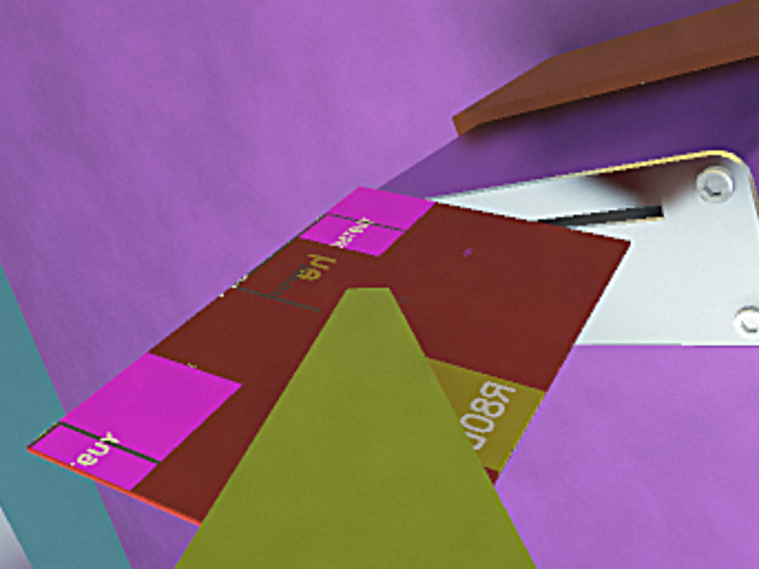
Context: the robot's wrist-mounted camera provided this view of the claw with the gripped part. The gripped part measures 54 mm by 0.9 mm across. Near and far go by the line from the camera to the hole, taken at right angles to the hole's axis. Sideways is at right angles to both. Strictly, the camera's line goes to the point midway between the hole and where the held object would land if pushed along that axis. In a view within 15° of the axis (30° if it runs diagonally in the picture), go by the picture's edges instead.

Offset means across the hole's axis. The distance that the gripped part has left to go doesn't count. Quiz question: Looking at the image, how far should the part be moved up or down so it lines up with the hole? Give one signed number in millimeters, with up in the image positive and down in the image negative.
-7.6 mm
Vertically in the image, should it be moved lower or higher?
Lower
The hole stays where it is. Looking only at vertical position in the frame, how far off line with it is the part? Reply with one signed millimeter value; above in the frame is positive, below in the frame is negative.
+7.6 mm
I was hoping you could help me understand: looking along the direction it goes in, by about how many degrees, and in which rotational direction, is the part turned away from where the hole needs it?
24° clockwise
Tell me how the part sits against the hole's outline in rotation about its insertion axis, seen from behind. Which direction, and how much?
Clockwise, 24 degrees
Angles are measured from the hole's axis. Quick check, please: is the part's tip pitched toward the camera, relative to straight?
No
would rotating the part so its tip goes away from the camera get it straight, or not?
no
